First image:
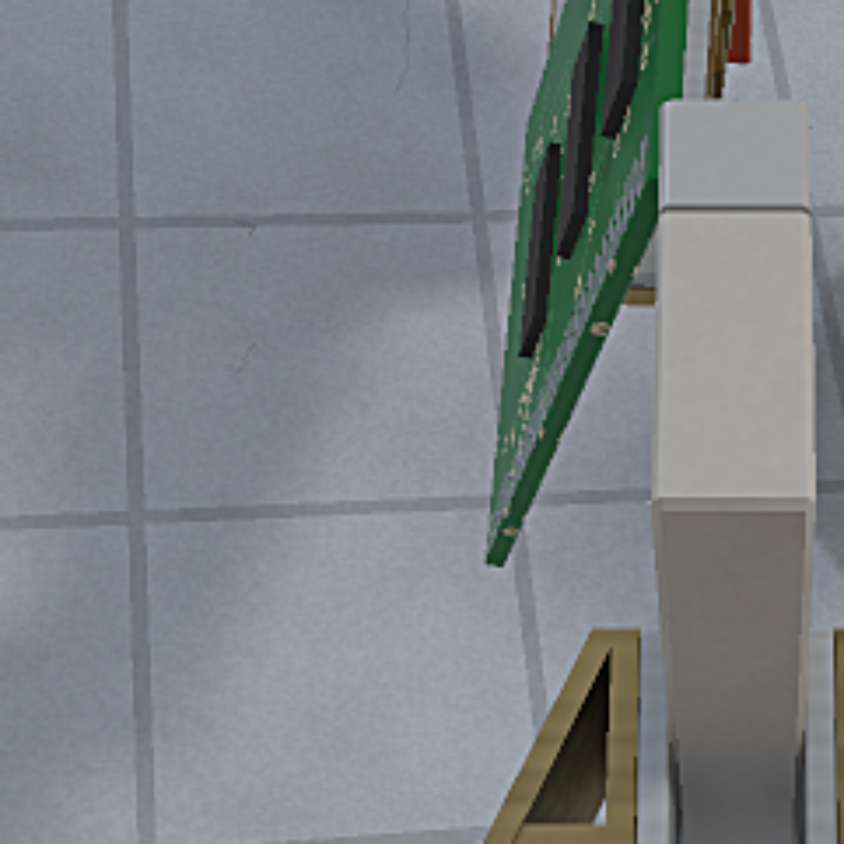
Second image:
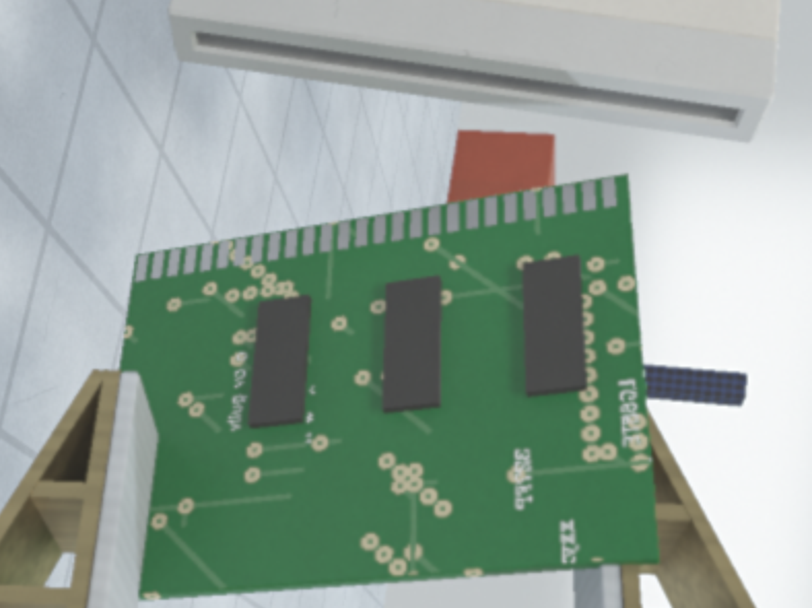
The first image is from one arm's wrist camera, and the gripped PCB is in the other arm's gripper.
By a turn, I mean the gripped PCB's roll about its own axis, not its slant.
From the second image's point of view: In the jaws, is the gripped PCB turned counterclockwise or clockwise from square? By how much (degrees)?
counterclockwise, 17°

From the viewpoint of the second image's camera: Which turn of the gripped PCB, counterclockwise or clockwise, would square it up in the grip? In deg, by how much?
clockwise, 17°

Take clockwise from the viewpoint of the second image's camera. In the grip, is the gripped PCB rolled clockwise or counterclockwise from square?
counterclockwise
